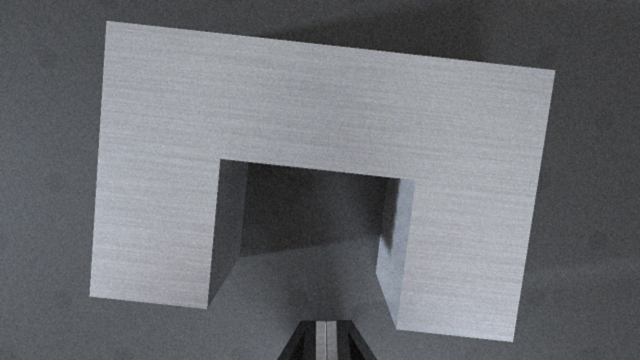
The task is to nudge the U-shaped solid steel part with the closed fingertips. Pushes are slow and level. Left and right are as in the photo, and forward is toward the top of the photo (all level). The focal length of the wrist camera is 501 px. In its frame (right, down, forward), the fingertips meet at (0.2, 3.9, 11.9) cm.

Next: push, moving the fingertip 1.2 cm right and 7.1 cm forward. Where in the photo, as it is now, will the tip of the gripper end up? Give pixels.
(380, 37)

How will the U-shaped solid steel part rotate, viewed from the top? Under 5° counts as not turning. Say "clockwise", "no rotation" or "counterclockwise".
counterclockwise
